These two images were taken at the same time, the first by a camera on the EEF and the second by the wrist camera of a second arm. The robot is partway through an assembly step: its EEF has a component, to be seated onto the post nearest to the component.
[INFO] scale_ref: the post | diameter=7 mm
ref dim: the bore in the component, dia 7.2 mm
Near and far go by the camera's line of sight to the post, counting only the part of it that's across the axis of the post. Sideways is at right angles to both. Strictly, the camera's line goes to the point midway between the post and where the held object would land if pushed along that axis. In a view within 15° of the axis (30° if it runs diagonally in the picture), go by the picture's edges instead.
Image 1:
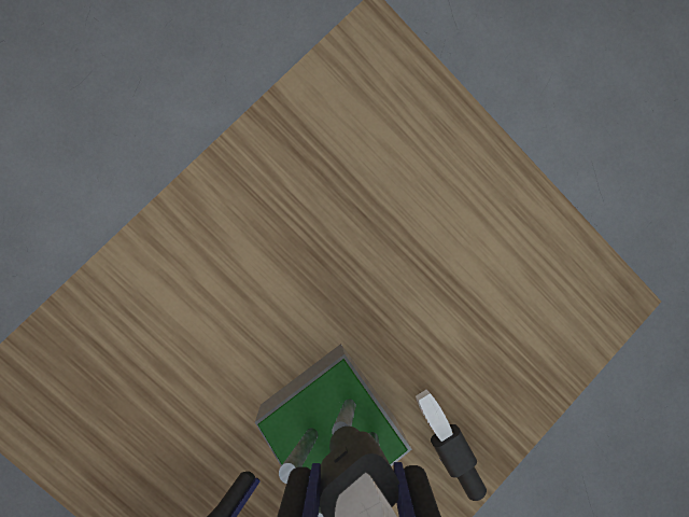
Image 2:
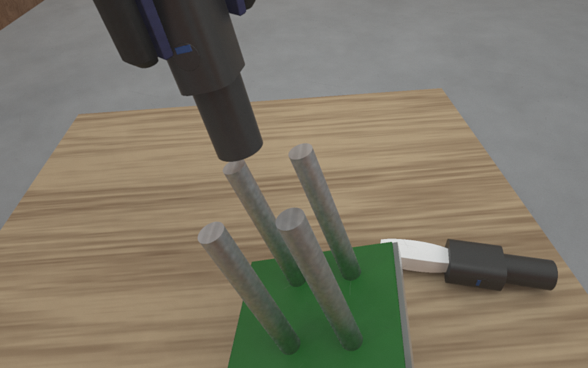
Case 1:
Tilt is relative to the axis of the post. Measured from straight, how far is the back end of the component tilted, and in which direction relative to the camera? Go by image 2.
3.3°, away from the camera
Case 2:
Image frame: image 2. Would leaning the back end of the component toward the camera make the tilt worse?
No
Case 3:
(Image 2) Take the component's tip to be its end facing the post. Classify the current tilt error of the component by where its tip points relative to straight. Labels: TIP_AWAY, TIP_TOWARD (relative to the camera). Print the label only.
TIP_TOWARD
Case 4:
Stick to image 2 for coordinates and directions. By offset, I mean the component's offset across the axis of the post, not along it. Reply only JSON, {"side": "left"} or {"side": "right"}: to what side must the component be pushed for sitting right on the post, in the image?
{"side": "left"}
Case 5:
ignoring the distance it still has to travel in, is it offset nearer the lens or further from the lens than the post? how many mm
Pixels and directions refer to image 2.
nearer the lens, 2.0 mm
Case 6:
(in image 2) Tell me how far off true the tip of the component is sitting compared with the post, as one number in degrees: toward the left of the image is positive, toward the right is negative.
7.3°
